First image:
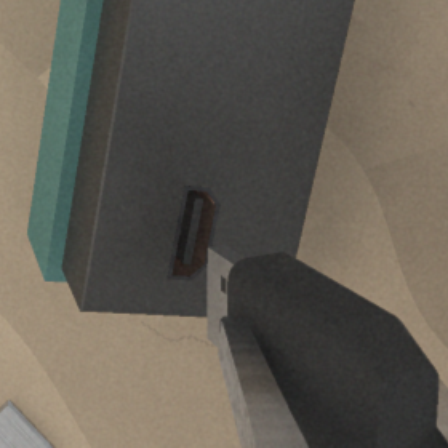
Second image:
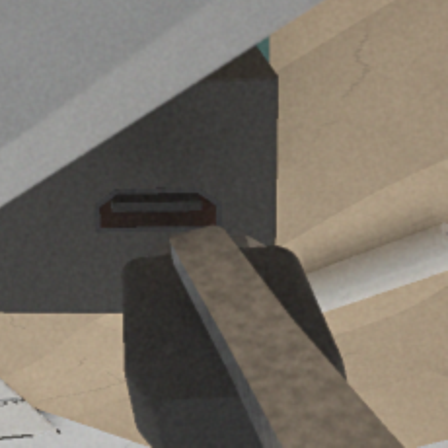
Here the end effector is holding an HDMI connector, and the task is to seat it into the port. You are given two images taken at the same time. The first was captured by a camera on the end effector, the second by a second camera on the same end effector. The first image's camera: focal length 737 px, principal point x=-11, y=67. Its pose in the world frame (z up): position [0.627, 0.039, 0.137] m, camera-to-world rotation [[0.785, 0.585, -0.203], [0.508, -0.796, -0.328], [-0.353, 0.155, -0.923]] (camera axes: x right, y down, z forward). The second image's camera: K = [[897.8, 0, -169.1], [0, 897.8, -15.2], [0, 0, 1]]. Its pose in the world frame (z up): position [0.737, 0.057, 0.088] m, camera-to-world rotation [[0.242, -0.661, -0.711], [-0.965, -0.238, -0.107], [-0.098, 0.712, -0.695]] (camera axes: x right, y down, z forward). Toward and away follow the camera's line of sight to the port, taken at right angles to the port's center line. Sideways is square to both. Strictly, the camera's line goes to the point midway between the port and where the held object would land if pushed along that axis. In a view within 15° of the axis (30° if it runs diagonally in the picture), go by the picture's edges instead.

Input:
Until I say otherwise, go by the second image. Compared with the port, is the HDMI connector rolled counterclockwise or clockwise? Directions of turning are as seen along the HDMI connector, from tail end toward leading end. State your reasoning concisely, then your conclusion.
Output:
Across its leading end, its midline runs from x=143, y=260 to x=267, y=249
Matched to the port, that would run from x=142, y=252 to x=268, y=258
So it's rolled about 9° counterclockwise
=> Counterclockwise

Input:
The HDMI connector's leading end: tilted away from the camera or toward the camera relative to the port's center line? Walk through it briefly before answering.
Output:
If it were straight, the HDMI connector would be seen about 35° from end-on
It's seen about 26° from end-on
Its tail end leans 35 - 26 = 9° toward the camera, so its leading end points away from the camera
=> Away

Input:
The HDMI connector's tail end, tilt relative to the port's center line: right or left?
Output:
Left
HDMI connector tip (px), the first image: x=220, y=290
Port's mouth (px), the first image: x=194, y=234
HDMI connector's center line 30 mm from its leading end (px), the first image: x=380, y=410
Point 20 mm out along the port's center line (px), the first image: x=253, y=301
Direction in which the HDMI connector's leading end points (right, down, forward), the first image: [-0.27, -0.14, 0.95]
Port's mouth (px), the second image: x=157, y=210
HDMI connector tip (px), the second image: x=204, y=255
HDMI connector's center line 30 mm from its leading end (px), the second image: x=239, y=410
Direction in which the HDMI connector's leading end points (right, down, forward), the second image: [0.29, -0.17, 0.94]
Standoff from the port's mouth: 10.5 mm
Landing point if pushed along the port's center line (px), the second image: x=187, y=207
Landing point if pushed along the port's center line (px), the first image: x=192, y=256
